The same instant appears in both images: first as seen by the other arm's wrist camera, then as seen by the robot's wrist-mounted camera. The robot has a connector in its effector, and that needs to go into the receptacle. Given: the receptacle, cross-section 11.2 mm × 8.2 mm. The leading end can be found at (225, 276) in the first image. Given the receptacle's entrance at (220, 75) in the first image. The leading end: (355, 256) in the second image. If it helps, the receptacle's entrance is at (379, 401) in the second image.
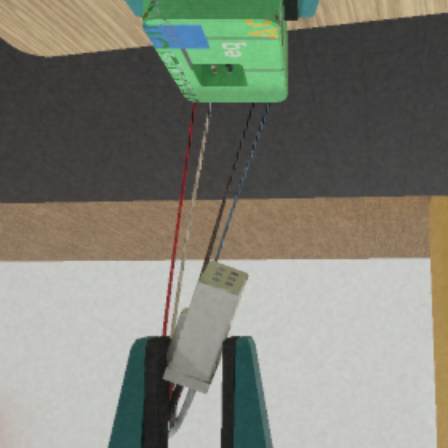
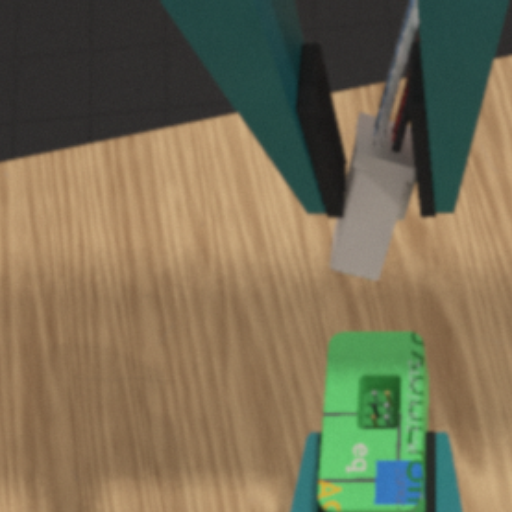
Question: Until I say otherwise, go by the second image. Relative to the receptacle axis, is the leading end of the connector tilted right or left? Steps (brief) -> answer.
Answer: Leading end at (355, 256)
10 mm back along its center line: (370, 199)
If it were straight, that would be at (344, 215)
The difference has a component of 30.0 px right
At about 7.01 px/mm, that's 30.0 / 7.01 = 4.3 mm
Its back end leans asin(4.3 / 10) = 25° that way, so its leading end points left
Answer: left

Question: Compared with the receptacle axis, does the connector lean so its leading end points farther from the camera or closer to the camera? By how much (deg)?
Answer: closer, 17°

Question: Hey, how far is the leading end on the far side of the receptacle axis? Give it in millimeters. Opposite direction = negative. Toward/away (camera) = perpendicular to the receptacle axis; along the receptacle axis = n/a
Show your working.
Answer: The second image: leading end at (355, 256), receptacle at (379, 401)
The first image: leading end at (225, 276), receptacle at (220, 75)
Let g be the gap along the axis, d the offset away from the second image's camera, and s the offset to the right in the second image
s ≈ 2.7 mm
In the second image it looks 22.3 mm out along the axis: 0.42 g + 0.91 d - 0.02 s = 22.3
In the first image it looks 34.0 mm out along the axis: 0.94 g + 0.3 d + 0.13 s = 34.0
Solving: g = 32.8 mm, d = 9.4 mm
Answer: 9.4

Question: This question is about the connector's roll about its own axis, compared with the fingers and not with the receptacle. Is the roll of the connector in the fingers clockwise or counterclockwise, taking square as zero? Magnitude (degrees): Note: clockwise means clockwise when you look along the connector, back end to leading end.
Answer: counterclockwise, 4°
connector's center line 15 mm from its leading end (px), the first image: (199, 349)
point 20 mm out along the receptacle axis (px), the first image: (218, 195)
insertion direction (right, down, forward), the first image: [0.00, -0.99, 0.14]
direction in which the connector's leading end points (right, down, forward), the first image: [0.34, -0.91, -0.26]
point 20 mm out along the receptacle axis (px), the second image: (364, 352)
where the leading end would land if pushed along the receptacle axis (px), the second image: (380, 355)
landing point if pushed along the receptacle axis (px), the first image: (228, 94)
